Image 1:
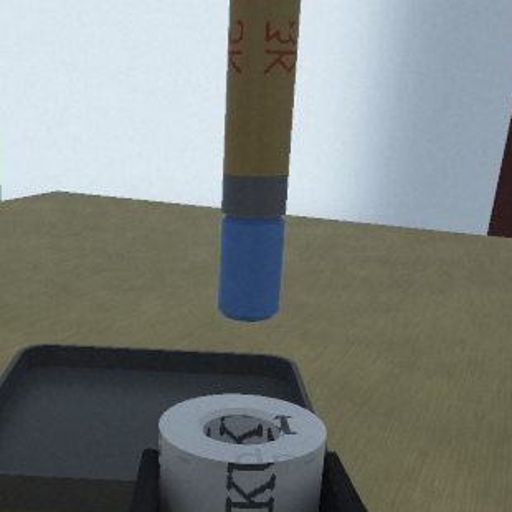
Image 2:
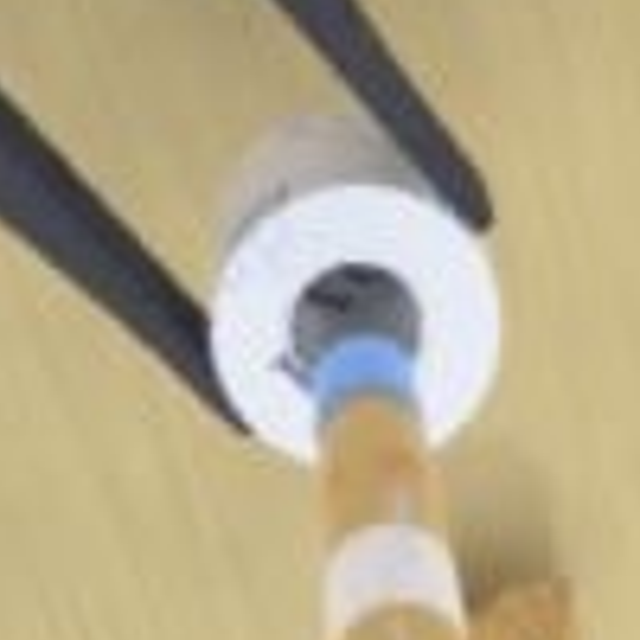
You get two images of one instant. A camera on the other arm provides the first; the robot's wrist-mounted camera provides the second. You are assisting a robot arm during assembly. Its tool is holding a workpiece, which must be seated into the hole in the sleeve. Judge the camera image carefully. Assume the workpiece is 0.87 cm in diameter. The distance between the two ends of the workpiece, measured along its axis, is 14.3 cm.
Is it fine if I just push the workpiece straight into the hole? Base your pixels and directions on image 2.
Yes. It's lined up and straight, so push it straight in.
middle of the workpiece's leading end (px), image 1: (247, 315)
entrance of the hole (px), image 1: (241, 425)
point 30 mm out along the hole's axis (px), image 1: (252, 224)
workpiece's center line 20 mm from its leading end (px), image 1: (255, 168)
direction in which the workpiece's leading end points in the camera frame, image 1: [-0.01, 0.92, 0.39]
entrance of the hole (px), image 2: (356, 331)
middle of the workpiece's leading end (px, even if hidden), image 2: (364, 385)
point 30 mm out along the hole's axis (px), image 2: (369, 429)
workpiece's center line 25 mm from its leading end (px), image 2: (376, 477)
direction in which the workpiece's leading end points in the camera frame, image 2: [-0.02, -0.43, 0.90]
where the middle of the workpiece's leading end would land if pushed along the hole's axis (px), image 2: (356, 331)
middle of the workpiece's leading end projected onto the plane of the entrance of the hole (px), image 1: (241, 425)
